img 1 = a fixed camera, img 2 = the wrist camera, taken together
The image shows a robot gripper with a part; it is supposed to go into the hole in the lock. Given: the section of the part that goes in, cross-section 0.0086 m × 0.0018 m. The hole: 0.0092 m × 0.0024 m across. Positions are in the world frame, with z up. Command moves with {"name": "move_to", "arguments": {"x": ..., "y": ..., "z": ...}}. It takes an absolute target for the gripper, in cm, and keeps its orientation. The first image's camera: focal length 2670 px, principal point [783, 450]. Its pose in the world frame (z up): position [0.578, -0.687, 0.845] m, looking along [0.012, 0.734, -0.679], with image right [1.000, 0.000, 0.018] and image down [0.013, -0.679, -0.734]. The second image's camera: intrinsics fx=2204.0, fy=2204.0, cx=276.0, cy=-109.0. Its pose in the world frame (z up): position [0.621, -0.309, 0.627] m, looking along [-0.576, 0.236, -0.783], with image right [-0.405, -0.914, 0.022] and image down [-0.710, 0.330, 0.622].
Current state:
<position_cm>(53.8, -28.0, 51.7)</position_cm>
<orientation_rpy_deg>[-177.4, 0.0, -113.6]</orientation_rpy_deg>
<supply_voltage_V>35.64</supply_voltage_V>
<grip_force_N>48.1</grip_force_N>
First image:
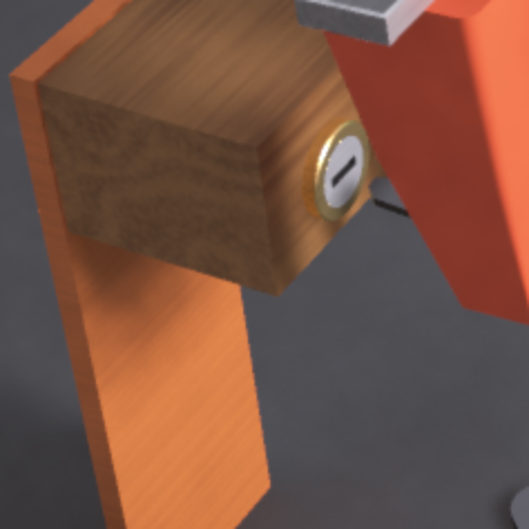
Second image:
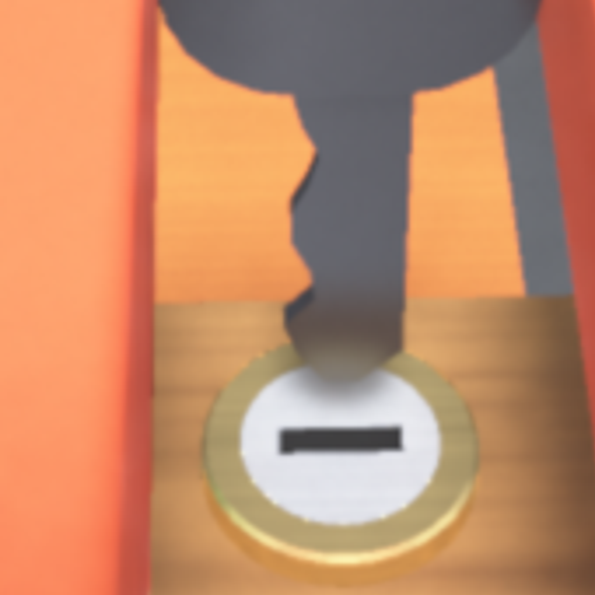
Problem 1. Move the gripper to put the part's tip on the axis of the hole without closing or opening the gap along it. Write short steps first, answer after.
Now at (53.8, -28.0, 51.7)
Move by (0.0, 0.0, 0.1)
x: 53.8 + 0.0 = 53.8
y: -28.0 + 0.0 = -28.0
z: 51.7 + 0.1 = 51.8
Answer: {"name": "move_to", "arguments": {"x": 53.8, "y": -28.0, "z": 51.8}}
